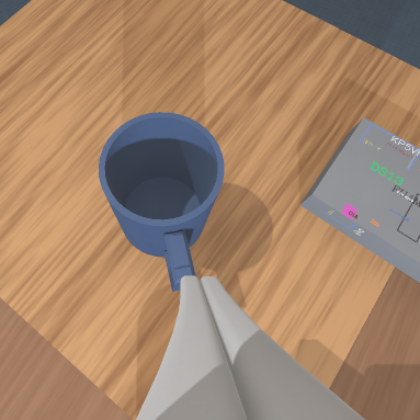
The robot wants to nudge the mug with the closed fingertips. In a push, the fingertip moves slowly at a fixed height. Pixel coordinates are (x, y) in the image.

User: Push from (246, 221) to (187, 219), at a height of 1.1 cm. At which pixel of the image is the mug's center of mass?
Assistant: (164, 206)

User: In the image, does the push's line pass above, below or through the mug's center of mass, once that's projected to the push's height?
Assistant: Through it

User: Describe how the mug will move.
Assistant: It slides along with almost no turn.
